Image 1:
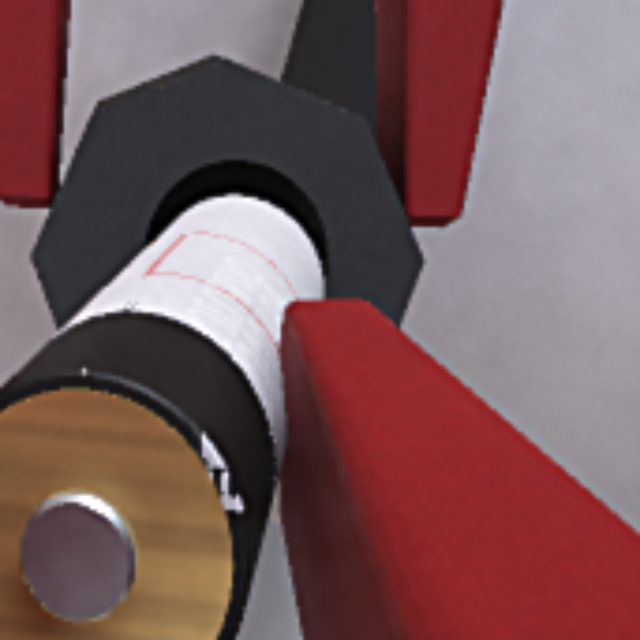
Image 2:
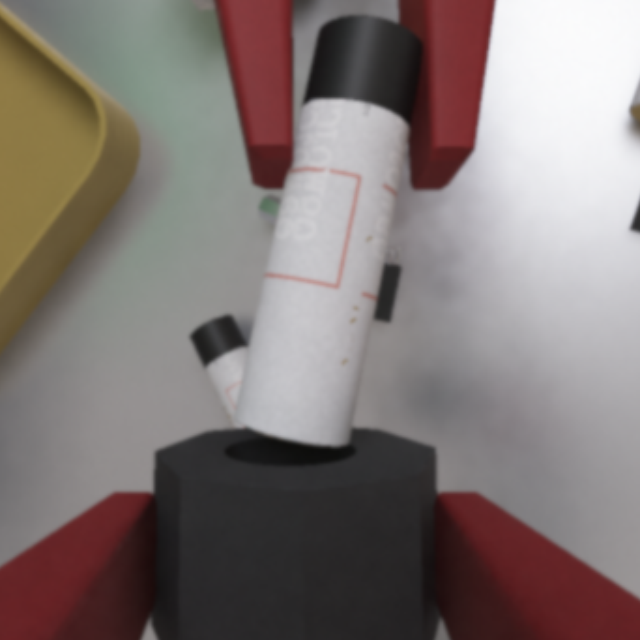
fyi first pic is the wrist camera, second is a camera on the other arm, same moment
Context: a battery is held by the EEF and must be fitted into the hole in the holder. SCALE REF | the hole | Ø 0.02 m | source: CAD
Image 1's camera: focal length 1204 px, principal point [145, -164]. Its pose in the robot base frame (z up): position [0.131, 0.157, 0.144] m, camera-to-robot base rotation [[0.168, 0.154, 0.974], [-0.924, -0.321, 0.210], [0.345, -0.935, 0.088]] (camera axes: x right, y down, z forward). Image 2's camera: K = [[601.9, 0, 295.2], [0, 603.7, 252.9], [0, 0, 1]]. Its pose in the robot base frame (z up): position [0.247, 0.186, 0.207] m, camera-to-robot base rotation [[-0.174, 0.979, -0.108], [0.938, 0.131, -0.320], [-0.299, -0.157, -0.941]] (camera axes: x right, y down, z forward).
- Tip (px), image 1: [237, 283]
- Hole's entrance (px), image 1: [236, 254]
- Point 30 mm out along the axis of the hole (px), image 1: [266, 320]
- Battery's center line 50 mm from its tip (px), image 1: [139, 451]
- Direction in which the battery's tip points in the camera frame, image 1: [0.20, 0.14, 0.97]
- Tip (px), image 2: [290, 431]
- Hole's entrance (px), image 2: [290, 449]
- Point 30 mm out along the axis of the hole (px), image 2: [290, 251]
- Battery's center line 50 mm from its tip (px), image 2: [353, 127]
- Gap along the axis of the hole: 2.2 mm
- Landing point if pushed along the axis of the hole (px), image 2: [290, 445]
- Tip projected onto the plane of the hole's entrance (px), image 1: [235, 279]
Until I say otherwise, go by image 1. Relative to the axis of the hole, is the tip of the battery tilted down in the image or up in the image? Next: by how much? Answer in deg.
Up, 0.9°
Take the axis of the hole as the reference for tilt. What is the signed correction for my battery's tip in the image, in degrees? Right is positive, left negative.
-12.3°
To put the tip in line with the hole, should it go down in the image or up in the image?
Up
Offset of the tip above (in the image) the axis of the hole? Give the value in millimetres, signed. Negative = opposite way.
-2.6
